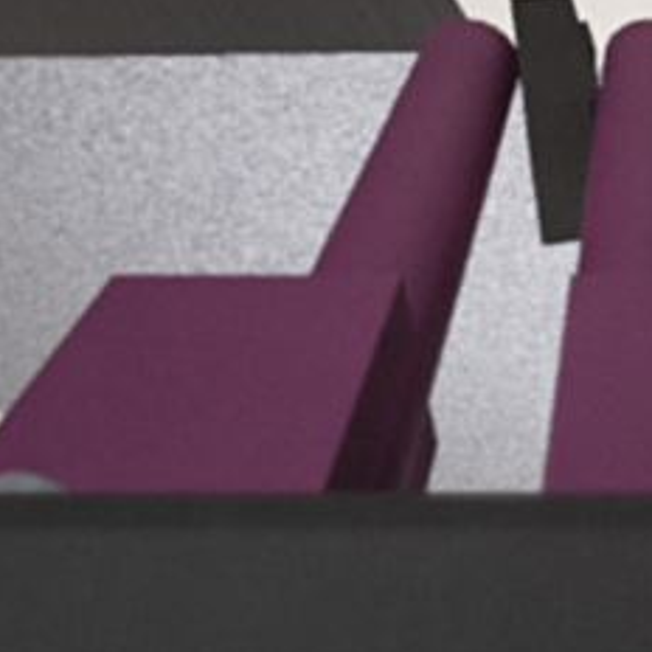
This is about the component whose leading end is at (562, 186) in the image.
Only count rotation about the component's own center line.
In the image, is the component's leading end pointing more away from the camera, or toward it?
Away
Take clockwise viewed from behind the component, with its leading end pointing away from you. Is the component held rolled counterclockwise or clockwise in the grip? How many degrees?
Counterclockwise, 13°
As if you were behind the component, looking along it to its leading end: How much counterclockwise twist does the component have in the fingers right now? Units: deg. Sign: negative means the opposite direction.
13
